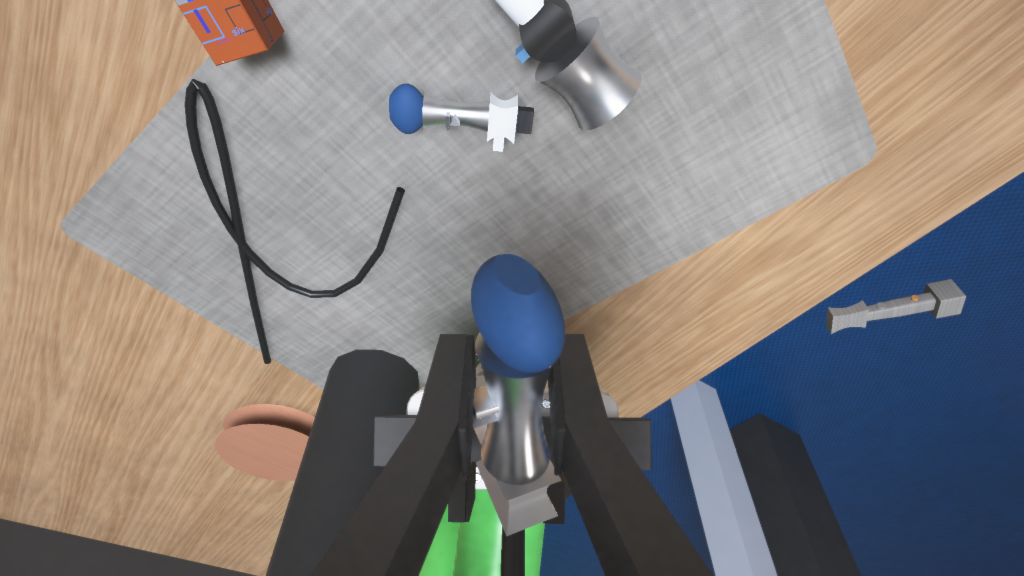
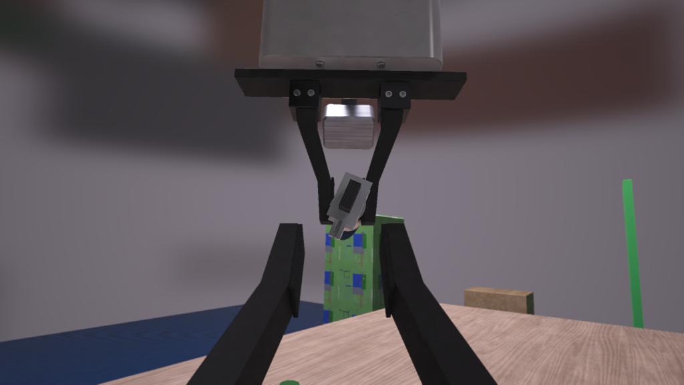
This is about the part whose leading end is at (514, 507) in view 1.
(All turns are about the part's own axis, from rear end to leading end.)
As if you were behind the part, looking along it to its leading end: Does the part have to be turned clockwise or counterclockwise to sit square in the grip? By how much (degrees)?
Clockwise, 22°
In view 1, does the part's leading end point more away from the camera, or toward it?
Away
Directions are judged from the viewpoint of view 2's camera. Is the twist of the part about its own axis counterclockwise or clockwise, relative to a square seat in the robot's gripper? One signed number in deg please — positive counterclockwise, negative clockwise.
-22
